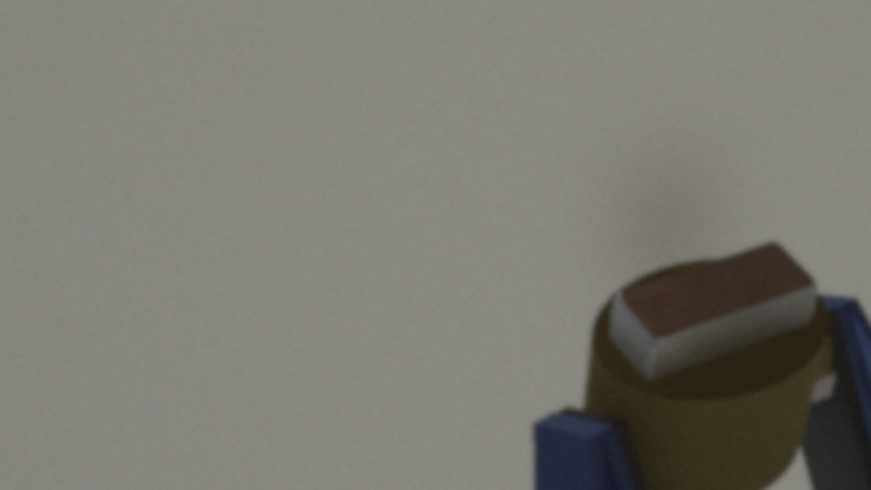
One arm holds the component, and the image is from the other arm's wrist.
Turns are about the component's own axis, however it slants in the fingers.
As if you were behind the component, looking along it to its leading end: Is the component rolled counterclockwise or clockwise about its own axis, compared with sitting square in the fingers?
counterclockwise
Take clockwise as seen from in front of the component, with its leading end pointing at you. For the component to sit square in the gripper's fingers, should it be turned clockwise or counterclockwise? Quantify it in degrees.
counterclockwise, 8 deg
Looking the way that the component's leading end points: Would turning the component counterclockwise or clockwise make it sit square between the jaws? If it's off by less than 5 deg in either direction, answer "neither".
clockwise
